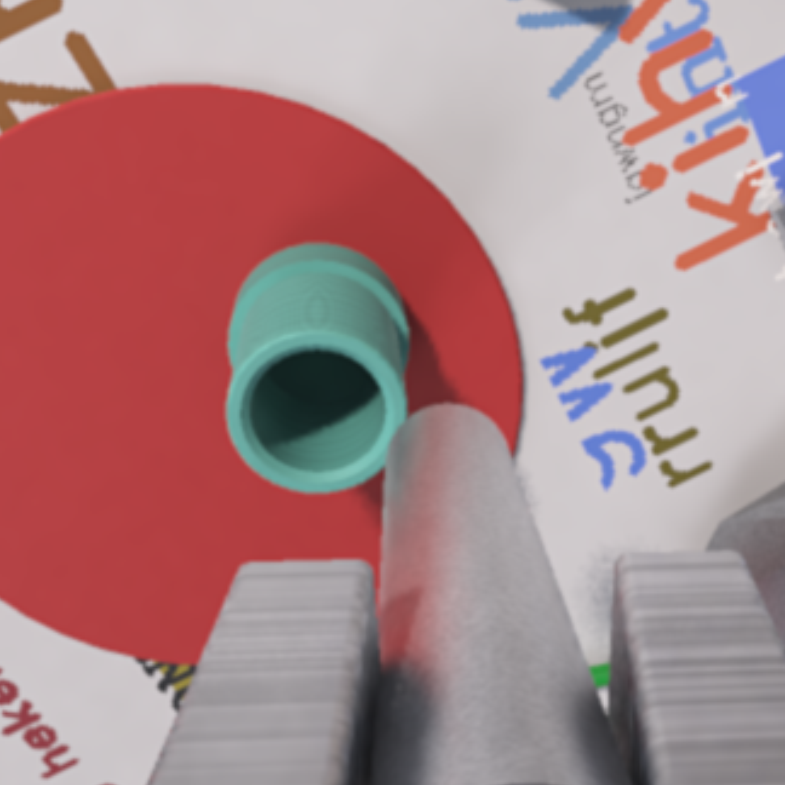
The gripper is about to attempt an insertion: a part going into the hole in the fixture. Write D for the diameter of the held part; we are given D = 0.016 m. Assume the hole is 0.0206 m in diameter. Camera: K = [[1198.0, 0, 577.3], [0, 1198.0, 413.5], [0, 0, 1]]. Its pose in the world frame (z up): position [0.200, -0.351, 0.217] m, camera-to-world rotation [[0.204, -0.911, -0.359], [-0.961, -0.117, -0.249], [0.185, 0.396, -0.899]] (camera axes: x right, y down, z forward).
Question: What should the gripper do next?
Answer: Swing the part's rear end 2° right and 11° farther from the camera, pivoting on its tip. Move the part 17 mm left and 6 mm farther from the camera. Then guide it straight in.

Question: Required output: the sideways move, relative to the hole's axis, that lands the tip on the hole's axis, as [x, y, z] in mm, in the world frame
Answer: [-9.2, 15.7, 0.0]

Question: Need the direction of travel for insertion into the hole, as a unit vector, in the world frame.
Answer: [0.00, 0.00, -1.00]

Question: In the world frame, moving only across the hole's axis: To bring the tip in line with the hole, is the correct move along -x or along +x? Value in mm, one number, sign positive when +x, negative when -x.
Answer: -9

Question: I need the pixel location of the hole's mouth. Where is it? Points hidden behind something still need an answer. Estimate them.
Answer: (318, 415)

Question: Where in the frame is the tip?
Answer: (447, 460)

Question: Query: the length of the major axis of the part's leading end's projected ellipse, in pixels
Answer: 92 px

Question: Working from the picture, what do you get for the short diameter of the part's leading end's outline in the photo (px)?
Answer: 88 px

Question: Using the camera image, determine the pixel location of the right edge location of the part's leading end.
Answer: (493, 456)

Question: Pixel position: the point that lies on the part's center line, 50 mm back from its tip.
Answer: (469, 598)

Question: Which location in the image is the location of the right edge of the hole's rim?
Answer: (386, 409)

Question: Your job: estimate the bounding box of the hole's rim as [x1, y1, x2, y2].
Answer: [248, 352, 386, 475]

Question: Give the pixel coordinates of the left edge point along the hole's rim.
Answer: (249, 421)

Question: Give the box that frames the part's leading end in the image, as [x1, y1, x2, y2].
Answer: [401, 416, 493, 504]

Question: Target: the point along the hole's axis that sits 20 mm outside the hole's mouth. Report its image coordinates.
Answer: (316, 472)

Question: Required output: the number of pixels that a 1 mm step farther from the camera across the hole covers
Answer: 6.0

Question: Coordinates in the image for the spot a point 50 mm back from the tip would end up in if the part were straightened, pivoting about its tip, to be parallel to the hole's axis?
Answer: (494, 692)

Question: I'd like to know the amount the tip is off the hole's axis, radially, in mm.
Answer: 18 mm
